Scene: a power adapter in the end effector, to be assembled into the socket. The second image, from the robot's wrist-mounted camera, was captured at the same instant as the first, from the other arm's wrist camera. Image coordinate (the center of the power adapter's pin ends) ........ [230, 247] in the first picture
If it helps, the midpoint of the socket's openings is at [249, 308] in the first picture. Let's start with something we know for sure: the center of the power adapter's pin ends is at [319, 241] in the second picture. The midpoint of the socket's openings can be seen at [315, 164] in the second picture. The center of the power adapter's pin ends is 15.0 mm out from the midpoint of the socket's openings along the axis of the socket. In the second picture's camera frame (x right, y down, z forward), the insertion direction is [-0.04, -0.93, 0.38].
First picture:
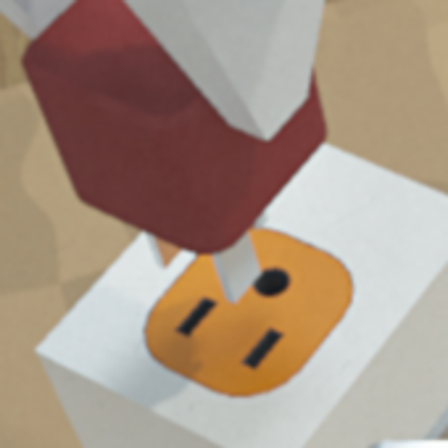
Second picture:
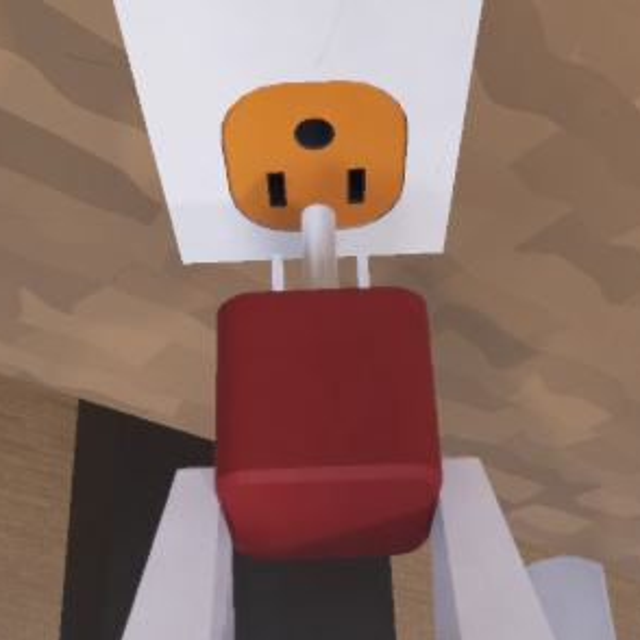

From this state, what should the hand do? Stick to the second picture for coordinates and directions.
It's lined up and straight, so slide it straight in.
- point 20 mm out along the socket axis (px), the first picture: [222, 225]
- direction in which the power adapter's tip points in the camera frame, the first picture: [0.05, 0.61, 0.79]
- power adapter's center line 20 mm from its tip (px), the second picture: [323, 357]
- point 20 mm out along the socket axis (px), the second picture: [320, 269]
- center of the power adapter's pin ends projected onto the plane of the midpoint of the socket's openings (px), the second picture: [315, 163]
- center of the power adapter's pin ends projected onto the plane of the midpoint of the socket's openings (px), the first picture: [249, 308]
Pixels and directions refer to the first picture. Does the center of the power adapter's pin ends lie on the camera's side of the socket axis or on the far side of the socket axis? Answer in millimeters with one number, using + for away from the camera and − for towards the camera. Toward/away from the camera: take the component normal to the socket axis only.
0
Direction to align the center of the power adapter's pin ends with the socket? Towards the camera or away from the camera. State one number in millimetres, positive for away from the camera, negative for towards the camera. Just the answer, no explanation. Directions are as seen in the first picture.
0
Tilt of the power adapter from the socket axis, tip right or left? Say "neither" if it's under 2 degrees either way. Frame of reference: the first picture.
neither
